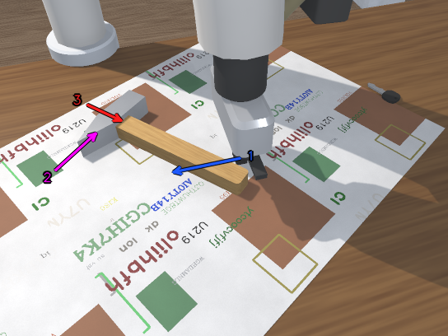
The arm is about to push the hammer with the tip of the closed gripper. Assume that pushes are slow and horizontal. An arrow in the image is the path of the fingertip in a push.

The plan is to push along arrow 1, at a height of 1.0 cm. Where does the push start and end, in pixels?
From (239, 158) to (174, 171)

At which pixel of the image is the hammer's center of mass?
(123, 122)

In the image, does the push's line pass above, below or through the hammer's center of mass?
Below it

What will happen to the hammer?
It slides, and turns clockwise by about 25° (seen from above).
